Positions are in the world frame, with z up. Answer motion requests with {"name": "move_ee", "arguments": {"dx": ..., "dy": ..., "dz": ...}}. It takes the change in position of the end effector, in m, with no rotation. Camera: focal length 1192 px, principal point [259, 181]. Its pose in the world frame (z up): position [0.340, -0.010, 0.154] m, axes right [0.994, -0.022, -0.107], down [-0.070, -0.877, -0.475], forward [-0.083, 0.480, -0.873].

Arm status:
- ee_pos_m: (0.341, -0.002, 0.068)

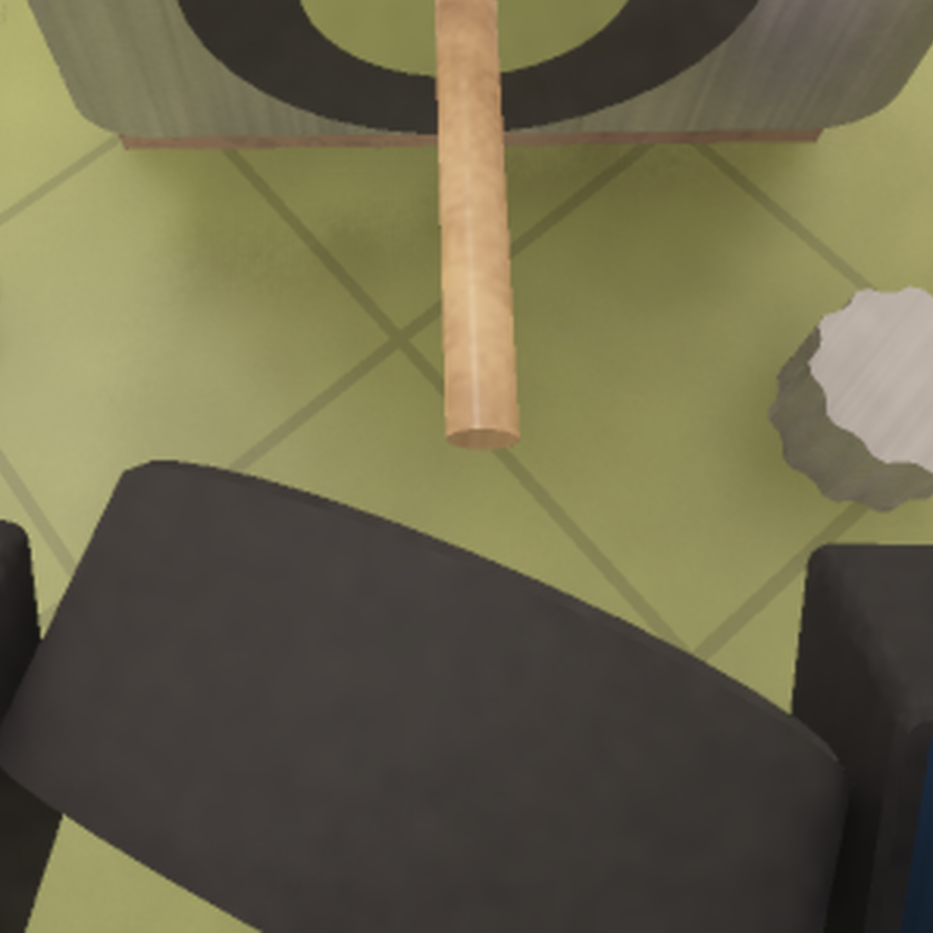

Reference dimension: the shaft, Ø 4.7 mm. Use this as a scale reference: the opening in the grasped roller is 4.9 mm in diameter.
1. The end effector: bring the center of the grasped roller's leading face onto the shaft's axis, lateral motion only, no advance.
{"name": "move_ee", "arguments": {"dx": 0.002, "dy": 0.000, "dz": 0.005}}
